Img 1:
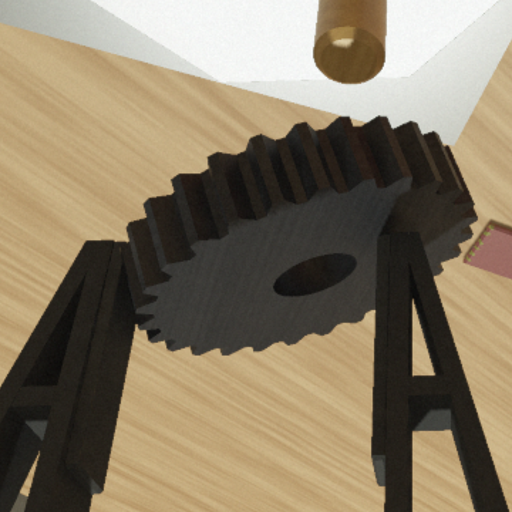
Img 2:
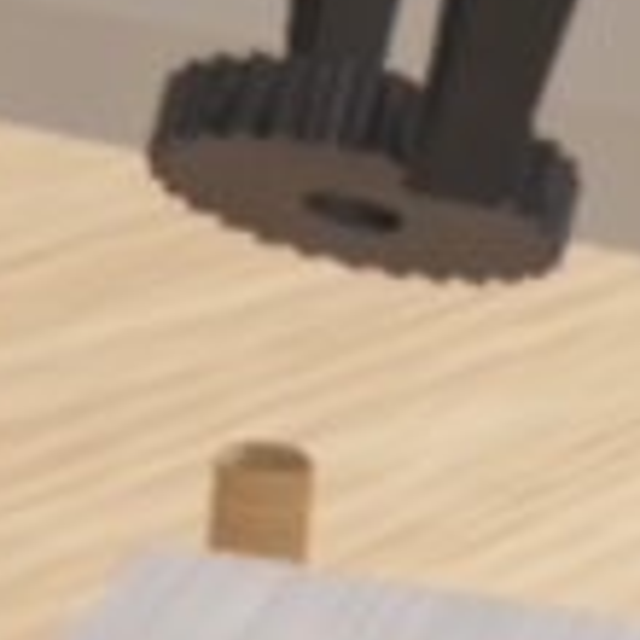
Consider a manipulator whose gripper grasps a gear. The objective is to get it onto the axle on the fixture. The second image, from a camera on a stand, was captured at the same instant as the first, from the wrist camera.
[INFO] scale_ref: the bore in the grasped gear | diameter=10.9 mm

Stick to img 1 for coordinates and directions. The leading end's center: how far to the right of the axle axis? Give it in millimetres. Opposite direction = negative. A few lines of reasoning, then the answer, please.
Leading end at [295, 217], axle at [348, 61]
Gap along the axis ≈ 25.9 mm
Pushed straight on, it lands at [310, 89]
Its miss has a component of 35.7 px to the left
Scale that way ≈ 6.89 px/mm
Offset = 35.7 / 6.89 = 5.2 mm
Answer: -5.2

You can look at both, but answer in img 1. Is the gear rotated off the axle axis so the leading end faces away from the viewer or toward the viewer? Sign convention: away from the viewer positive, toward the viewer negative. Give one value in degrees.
-14

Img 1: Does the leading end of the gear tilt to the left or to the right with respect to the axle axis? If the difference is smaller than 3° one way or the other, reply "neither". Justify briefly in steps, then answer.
Leading end at [295, 217]
10 mm back along its center line: [318, 285]
If it were straight, that would be at [288, 278]
The difference has a component of 30.8 px to the right
At about 8.16 px/mm, that's 30.8 / 8.16 = 3.8 mm
Its back end leans asin(3.8 / 10) = 22° that way, so its leading end points to the left
Answer: Left

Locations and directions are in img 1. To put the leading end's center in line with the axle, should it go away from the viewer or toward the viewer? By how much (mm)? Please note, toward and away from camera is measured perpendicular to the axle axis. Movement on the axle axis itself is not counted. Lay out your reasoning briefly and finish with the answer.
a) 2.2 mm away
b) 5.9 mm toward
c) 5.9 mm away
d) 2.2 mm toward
Img 1: leading end at [295, 217], axle at [348, 61]
Img 2: leading end at [353, 212], axle at [265, 449]
Let g be the gap along the axis, d the offset away from img 1's camera, and s the offset to the right in img 1
s ≈ -5.2 mm
In img 1 it looks 20.6 mm out along the axis: 0.62 g + 0.78 d + 0.02 s = 20.6
In img 2 it looks 24.6 mm out along the axis: 0.98 g + 0.04 d + 0.2 s = 24.6
Solving: g = 25.9 mm, d = 5.9 mm
Answer: b
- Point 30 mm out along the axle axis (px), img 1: [337, 213]
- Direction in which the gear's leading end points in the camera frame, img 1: [-0.36, -0.83, 0.41]
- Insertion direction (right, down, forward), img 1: [-0.03, -0.72, 0.69]
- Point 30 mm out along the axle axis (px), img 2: [290, 161]
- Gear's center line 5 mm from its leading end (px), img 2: [364, 166]
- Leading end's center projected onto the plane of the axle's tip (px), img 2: [331, 463]

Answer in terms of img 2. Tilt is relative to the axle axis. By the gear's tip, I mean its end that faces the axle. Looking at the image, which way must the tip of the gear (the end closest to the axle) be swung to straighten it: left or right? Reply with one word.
right

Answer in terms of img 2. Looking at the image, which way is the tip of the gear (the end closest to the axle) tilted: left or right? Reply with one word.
left
